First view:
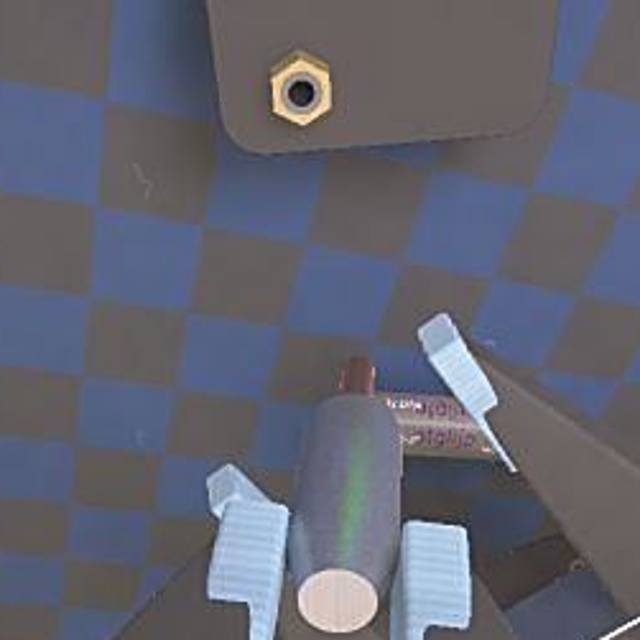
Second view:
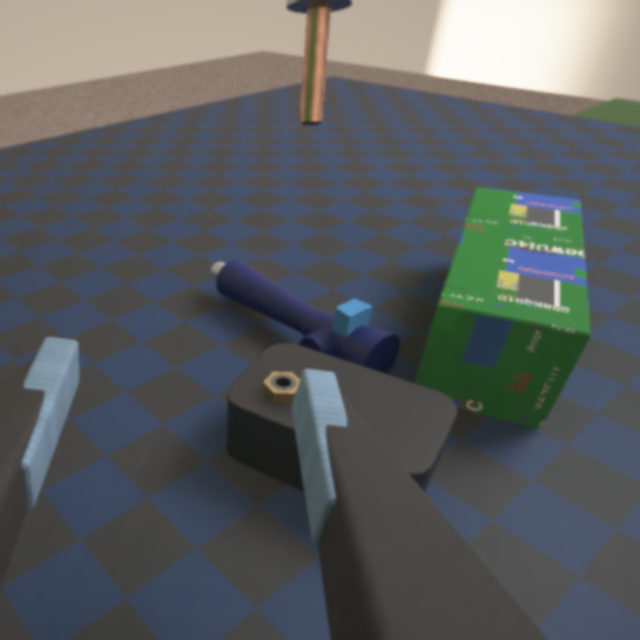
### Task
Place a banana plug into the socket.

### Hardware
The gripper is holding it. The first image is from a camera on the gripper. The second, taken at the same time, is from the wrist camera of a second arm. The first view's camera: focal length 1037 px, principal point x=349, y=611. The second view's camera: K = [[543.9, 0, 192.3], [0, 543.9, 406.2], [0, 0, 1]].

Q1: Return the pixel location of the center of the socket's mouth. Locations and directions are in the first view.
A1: x=301, y=93

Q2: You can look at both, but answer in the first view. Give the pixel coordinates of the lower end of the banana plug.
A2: x=358, y=368

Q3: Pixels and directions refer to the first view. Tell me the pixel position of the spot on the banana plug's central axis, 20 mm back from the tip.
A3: x=351, y=447

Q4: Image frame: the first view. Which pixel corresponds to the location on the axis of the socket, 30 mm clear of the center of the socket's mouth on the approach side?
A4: x=318, y=193

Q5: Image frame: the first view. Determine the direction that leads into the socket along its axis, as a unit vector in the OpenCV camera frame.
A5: [-0.11, -0.78, 0.61]

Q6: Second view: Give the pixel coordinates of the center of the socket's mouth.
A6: x=283, y=382

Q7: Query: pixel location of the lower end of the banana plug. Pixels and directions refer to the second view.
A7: x=310, y=125

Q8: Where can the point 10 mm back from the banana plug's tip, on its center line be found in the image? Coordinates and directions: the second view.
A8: x=315, y=61

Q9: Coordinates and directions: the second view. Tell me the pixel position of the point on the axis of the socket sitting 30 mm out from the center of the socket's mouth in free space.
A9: x=294, y=279

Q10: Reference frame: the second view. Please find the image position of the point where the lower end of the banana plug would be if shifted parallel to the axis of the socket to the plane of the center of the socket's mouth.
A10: x=282, y=393

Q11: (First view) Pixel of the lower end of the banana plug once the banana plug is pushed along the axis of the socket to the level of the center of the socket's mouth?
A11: x=314, y=119

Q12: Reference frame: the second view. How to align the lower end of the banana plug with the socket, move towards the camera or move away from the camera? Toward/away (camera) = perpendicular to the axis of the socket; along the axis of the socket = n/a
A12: away

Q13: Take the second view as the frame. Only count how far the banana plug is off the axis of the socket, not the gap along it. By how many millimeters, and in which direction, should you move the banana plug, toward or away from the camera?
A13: 4.8 mm away from the camera

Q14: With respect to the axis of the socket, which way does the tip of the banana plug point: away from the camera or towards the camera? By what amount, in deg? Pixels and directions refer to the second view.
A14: 16° towards

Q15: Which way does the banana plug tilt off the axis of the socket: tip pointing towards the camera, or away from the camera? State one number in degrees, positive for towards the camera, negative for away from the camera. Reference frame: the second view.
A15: 16

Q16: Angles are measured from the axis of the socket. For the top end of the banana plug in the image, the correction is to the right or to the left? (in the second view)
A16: right

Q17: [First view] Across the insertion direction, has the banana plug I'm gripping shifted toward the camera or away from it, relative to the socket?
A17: It has shifted away from the camera.

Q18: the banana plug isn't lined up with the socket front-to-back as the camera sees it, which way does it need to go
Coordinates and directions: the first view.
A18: forward, toward the camera

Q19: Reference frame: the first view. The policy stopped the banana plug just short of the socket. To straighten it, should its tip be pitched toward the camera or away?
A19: Its tip should be pitched toward the camera.
